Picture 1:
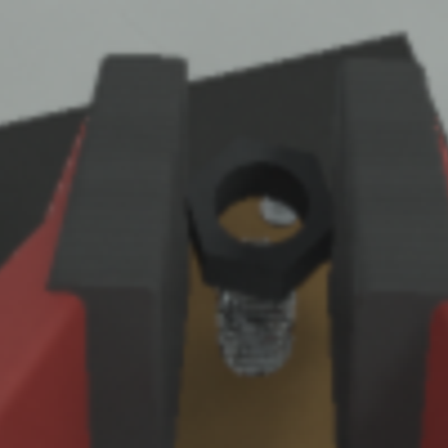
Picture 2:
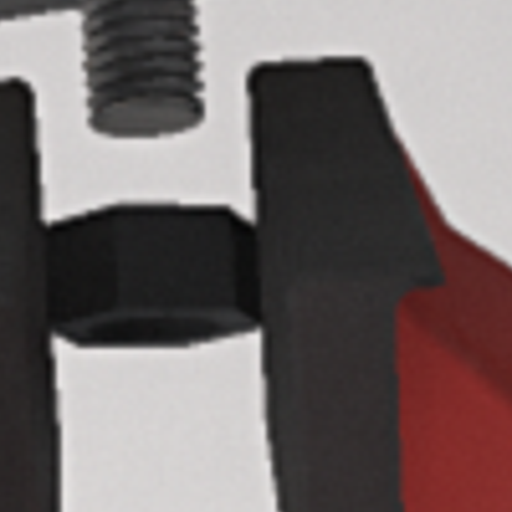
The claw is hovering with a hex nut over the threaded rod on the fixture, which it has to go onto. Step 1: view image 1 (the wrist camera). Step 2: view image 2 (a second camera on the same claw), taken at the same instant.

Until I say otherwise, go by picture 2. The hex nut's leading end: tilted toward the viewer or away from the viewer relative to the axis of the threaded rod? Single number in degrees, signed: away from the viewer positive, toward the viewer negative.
-1
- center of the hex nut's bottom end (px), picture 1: (259, 238)
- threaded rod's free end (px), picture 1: (256, 272)
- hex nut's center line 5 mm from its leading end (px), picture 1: (260, 212)
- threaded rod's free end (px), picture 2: (146, 123)
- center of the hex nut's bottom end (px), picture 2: (150, 224)
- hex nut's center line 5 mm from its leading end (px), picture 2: (153, 301)
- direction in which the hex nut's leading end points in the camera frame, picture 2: [-0.04, -0.97, 0.26]
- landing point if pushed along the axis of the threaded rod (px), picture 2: (143, 124)
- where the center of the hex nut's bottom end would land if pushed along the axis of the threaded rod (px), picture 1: (258, 271)

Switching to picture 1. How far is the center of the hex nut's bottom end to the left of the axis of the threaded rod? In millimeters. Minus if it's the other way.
-0.2
